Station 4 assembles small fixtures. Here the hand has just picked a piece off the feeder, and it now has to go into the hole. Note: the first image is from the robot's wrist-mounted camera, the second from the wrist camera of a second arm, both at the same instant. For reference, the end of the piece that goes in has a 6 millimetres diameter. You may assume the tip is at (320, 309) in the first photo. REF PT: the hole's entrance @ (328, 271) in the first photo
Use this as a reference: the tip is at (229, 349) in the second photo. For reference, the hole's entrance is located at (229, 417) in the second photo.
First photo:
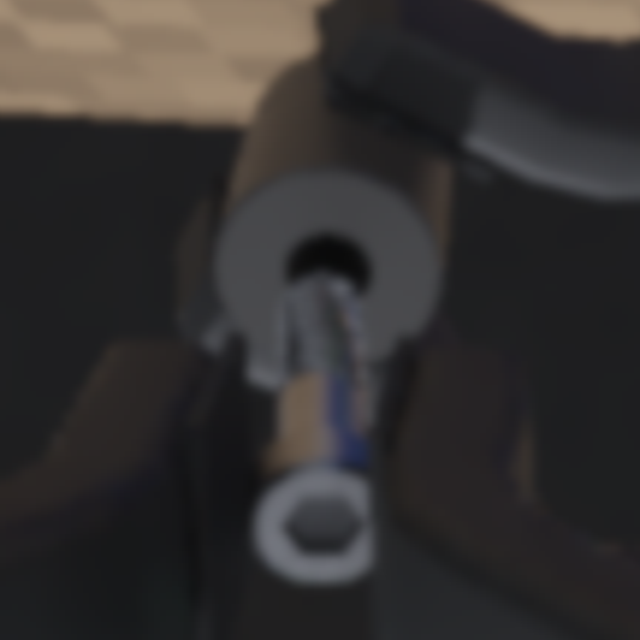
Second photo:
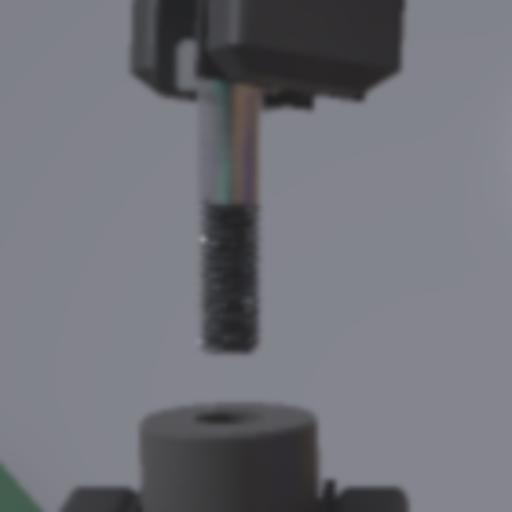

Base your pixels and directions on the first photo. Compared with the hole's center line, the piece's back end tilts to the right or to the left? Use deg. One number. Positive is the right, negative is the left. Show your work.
Tip at (320, 309)
20 mm back along its center line: (322, 456)
If it were straight, that would be at (295, 455)
The difference has a component of 27.1 px to the right
At about 15.49 px/mm, that's 27.1 / 15.49 = 1.7 mm
Its back end leans asin(1.7 / 20) = 5° that way, so its tip points to the left
So: 5
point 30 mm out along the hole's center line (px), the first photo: (290, 487)
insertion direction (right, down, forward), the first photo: [-0.06, -0.47, 0.88]
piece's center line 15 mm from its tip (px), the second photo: (229, 190)
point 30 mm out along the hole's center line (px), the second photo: (218, 96)
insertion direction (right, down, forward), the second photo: [0.00, 0.98, 0.21]
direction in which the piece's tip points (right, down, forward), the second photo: [-0.04, 0.96, 0.28]
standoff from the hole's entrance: 6.6 mm
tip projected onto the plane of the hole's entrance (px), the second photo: (232, 417)
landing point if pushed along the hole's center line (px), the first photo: (328, 267)

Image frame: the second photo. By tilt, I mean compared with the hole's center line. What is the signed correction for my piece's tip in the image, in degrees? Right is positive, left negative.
2°
